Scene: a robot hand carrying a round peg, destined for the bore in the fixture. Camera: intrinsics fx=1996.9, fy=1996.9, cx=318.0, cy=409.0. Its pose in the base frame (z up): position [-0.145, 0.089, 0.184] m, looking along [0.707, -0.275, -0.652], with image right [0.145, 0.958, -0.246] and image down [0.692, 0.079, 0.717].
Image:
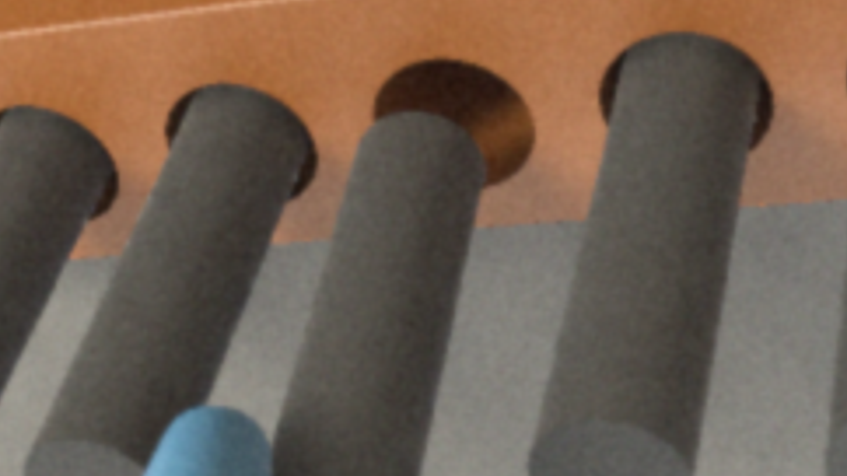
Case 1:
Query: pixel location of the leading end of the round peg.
[420, 165]
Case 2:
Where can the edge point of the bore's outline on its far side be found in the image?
[433, 185]
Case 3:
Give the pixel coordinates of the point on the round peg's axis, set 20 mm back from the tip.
[387, 293]
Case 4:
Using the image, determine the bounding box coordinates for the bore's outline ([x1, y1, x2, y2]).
[372, 58, 534, 190]
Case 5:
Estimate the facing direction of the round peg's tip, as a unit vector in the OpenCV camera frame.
[0.19, -0.71, 0.68]
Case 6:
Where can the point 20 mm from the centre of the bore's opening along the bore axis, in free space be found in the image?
[411, 253]
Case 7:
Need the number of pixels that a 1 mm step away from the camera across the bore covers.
7.4
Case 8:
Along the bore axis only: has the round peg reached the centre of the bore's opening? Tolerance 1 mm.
no
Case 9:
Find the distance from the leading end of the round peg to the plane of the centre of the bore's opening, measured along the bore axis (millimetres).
4 mm
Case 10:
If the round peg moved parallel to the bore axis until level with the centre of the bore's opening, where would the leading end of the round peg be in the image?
[427, 143]
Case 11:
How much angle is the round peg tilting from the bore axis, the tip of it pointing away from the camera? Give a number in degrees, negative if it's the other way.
2
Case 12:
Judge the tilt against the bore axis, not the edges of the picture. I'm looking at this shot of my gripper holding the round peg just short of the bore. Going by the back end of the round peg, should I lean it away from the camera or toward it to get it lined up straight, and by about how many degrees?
Away from the camera, 2°
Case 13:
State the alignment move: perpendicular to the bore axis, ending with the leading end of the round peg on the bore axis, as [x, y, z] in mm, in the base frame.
[-2.4, 3.0, 0.0]
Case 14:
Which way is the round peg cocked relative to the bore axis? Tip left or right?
left
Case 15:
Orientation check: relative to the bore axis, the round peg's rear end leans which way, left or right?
right
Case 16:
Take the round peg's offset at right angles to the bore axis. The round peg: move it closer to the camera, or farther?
Closer
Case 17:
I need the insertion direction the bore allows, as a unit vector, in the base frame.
[0.00, 0.00, -1.00]
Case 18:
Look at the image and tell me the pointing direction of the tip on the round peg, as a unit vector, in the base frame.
[0.02, -0.06, -1.00]
